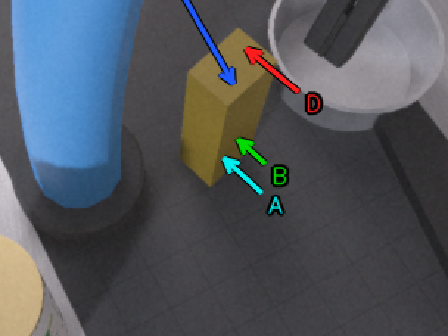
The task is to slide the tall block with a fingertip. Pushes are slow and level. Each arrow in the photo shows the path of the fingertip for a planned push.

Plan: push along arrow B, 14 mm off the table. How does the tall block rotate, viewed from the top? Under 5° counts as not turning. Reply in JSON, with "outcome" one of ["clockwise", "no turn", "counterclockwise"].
{"outcome": "counterclockwise"}
